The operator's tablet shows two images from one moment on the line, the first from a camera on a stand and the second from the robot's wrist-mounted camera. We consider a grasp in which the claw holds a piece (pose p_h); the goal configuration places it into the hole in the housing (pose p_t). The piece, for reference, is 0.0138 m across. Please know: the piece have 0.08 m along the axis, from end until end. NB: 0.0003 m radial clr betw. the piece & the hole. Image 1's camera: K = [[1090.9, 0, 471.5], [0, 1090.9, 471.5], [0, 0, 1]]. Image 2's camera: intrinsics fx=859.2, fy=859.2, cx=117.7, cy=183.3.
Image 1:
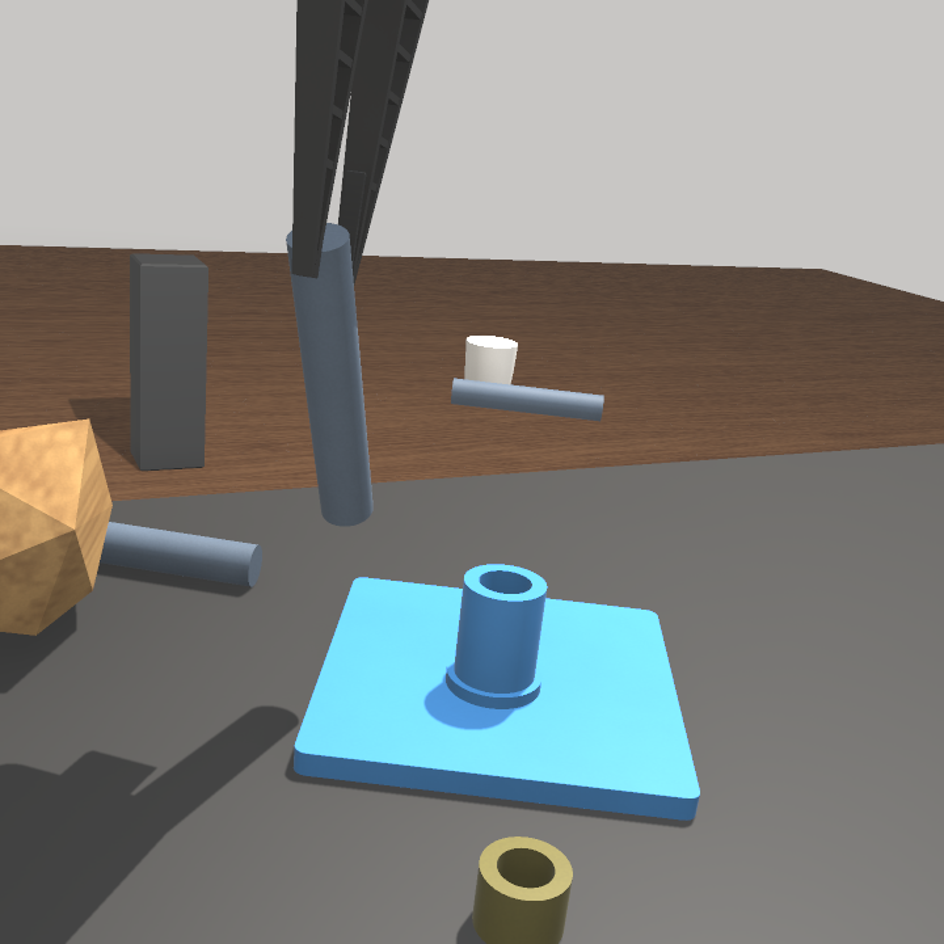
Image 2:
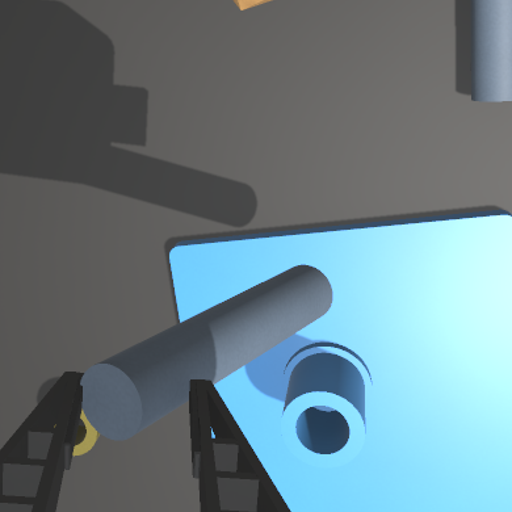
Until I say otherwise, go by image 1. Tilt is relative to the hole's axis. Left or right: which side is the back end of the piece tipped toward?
Left
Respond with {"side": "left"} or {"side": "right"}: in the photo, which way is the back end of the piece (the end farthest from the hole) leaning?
{"side": "left"}
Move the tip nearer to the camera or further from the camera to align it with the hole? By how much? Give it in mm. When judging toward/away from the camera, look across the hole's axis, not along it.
5 mm nearer
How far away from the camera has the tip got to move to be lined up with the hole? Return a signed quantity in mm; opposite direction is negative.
-5
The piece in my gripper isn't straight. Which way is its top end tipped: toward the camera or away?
Toward the camera.
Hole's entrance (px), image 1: [505, 582]
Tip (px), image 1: [347, 508]
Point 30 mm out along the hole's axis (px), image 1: [518, 477]
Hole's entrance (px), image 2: [322, 430]
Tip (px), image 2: [306, 292]
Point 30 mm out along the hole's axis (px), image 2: [316, 488]
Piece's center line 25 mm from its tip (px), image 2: [258, 318]
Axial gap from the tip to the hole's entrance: 15 mm
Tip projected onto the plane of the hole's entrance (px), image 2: [310, 274]
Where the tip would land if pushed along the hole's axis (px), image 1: [343, 559]
